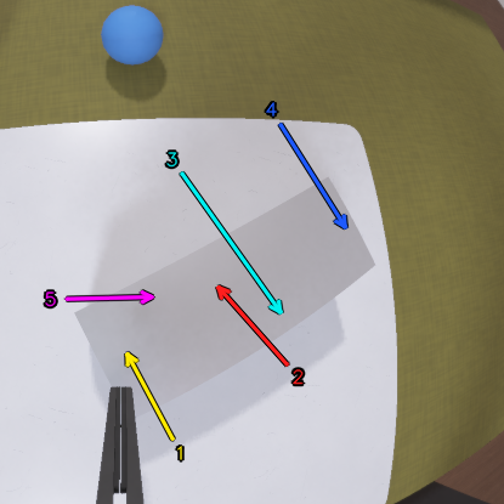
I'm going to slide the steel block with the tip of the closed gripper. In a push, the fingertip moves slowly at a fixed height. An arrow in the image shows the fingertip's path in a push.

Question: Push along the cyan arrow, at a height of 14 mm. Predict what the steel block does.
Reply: It slides, and turns clockwise by about 40° (seen from above).
